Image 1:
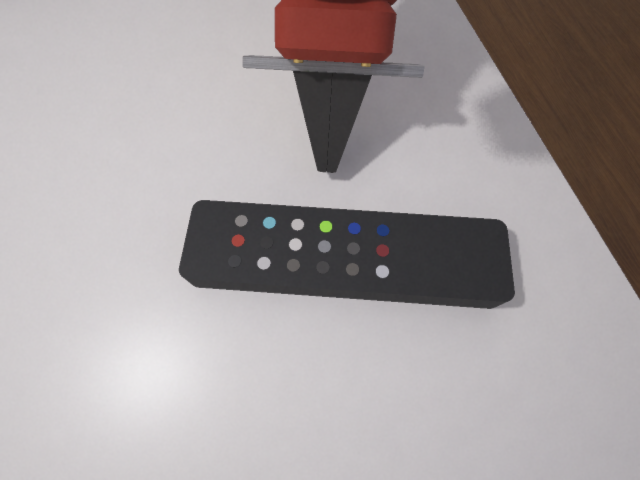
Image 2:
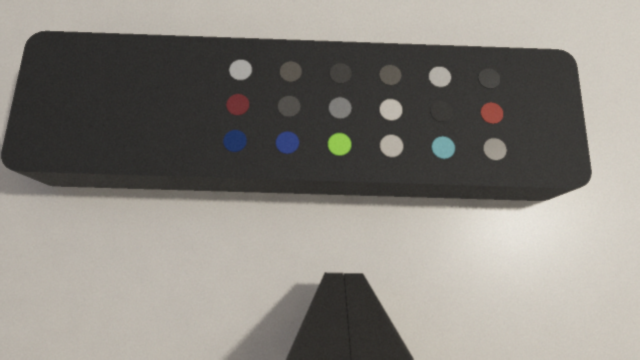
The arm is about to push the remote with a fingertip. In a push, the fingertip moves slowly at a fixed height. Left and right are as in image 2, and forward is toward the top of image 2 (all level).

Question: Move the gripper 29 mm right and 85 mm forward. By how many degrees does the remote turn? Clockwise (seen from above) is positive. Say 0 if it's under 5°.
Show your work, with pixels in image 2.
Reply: The push goes from (342, 285) to (420, 36).
In image 2, it goes mostly up.
The center of mass is at (302, 118).
The push's line passes right of the center of mass.
Pushing up, right of the center of mass, turns it counterclockwise.
Answer: -34

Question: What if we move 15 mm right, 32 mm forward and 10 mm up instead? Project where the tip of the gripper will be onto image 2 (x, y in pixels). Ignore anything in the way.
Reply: (392, 173)

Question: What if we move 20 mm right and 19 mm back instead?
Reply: (410, 351)

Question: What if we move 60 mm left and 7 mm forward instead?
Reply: (145, 262)
